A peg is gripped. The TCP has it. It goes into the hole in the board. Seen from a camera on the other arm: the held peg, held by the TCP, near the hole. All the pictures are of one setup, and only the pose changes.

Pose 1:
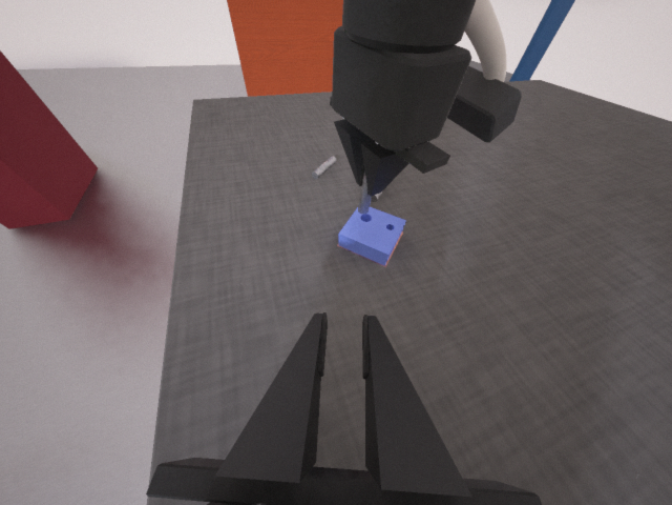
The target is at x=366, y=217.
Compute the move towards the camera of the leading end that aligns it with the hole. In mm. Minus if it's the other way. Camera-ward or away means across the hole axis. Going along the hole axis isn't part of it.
-3
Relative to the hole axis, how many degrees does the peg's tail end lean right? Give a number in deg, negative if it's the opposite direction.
2
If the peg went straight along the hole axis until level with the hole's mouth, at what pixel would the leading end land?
x=361, y=219

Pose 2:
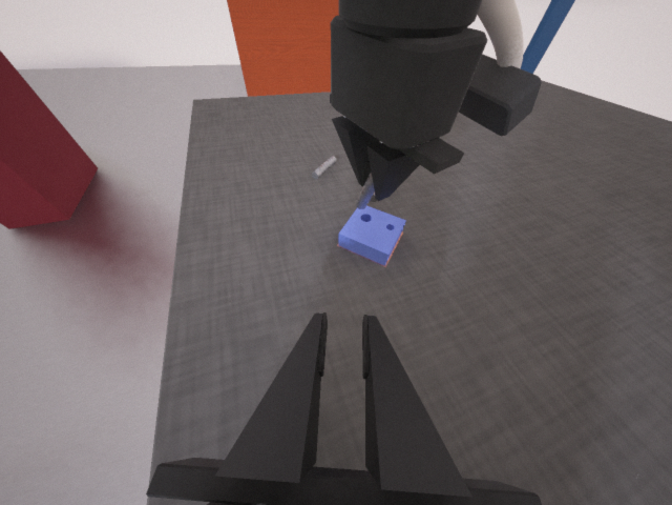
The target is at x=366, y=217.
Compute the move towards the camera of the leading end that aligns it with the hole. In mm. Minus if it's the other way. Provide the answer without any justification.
-5
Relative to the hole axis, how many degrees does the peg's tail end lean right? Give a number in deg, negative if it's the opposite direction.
13
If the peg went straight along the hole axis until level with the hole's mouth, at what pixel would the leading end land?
x=358, y=220

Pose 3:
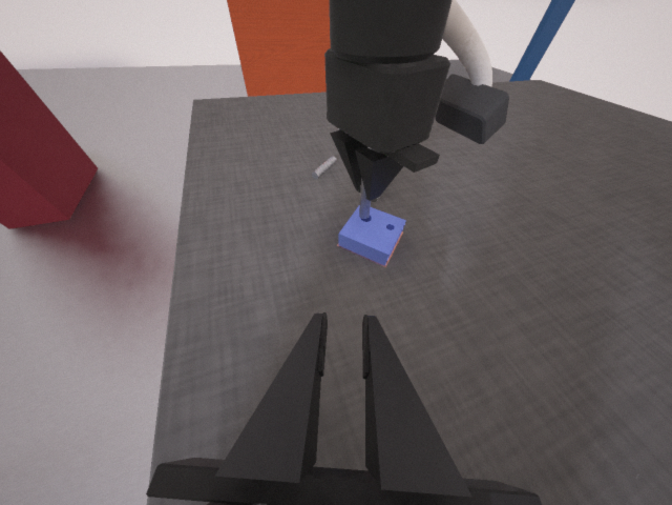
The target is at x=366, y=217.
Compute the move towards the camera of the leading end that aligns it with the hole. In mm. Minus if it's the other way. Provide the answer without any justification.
-2
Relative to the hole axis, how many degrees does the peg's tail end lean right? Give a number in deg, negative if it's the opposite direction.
-2
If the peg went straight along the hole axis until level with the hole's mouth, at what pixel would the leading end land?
x=363, y=218

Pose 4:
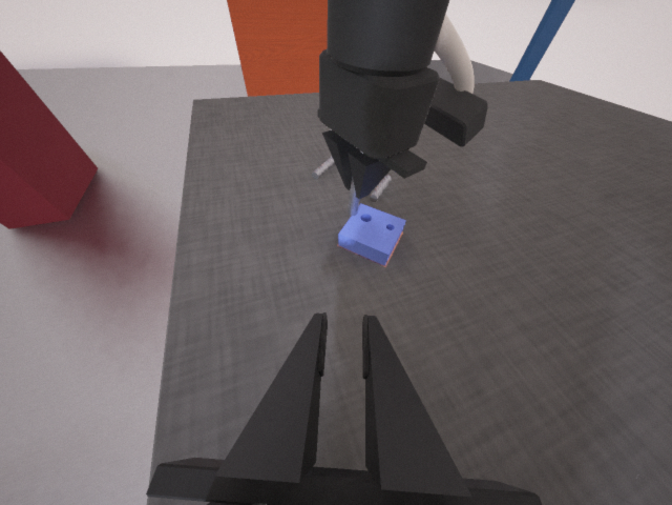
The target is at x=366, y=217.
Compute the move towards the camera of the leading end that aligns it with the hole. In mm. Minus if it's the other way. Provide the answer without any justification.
5
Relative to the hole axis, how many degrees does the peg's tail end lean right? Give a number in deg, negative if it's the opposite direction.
3
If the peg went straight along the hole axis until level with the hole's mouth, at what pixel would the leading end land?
x=352, y=212

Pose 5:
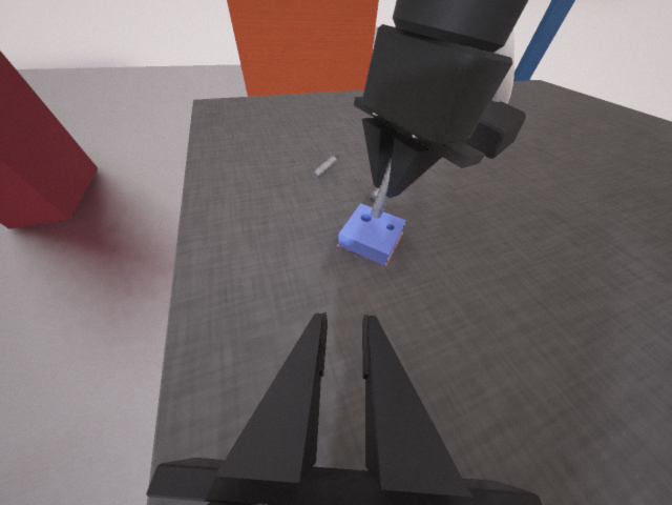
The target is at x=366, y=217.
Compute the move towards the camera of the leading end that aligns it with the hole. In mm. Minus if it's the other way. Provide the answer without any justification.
-7
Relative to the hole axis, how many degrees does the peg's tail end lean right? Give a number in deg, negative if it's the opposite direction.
8
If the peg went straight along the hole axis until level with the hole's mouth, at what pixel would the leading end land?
x=373, y=224

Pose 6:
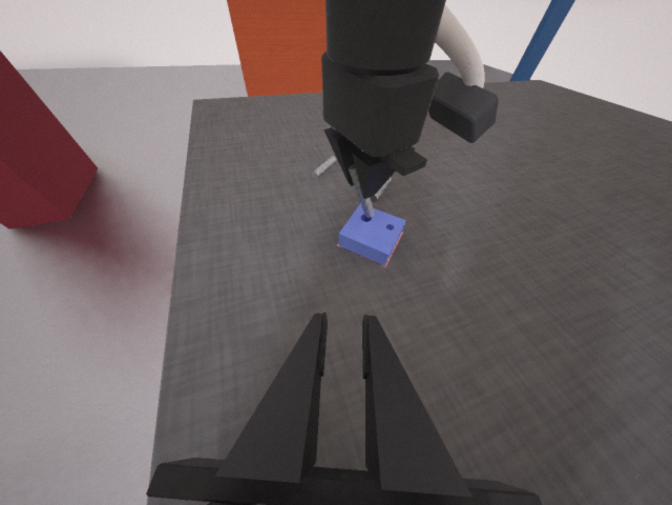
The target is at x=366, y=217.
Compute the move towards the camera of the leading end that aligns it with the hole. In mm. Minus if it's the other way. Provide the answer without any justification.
3
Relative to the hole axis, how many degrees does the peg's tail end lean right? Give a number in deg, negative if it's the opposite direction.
-24
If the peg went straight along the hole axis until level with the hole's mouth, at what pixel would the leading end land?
x=369, y=216

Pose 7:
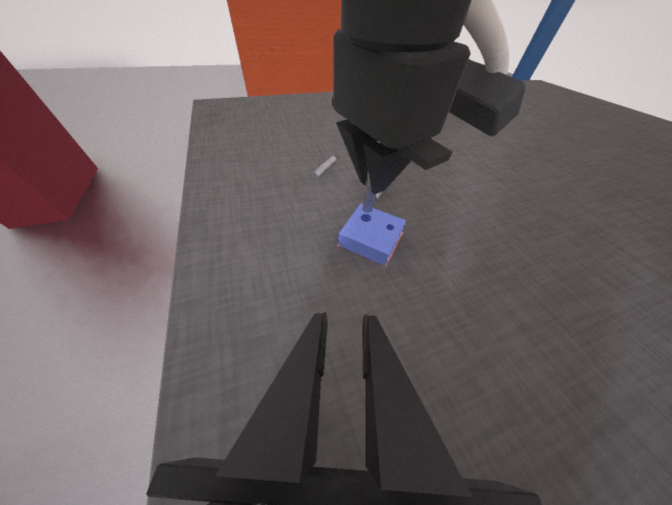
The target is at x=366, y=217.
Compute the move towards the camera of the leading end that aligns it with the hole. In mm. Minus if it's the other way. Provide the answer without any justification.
0
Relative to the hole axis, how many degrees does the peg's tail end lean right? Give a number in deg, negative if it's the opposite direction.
0
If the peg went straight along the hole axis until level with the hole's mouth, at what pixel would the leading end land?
x=366, y=217

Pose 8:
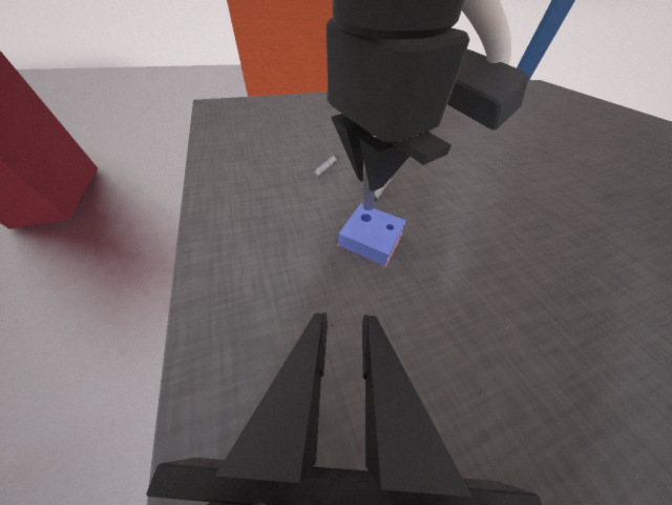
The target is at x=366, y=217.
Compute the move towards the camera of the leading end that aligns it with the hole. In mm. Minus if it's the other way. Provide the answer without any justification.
-3
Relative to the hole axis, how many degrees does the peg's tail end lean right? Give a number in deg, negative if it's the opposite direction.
-6
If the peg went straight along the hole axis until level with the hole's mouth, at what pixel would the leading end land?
x=366, y=219
